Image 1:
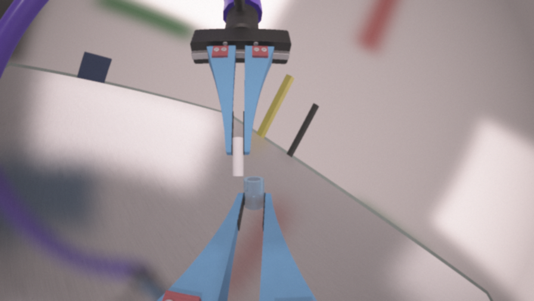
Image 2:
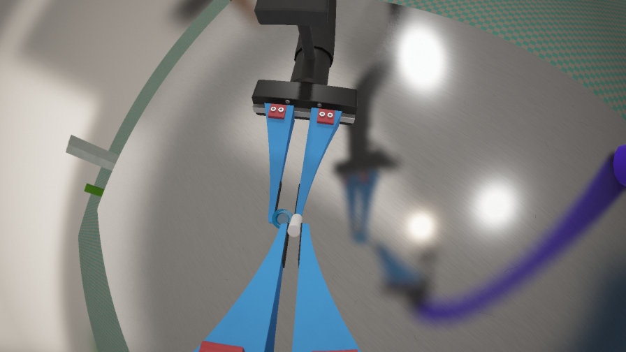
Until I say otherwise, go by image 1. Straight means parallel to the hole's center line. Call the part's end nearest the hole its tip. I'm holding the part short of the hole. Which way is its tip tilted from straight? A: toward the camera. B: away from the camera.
A
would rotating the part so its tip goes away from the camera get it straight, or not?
yes
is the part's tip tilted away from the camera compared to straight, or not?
no
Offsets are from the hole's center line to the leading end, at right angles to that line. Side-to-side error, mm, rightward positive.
-12.4 mm
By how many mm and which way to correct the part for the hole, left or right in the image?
12.4 mm right
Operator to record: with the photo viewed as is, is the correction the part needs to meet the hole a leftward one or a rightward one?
Rightward
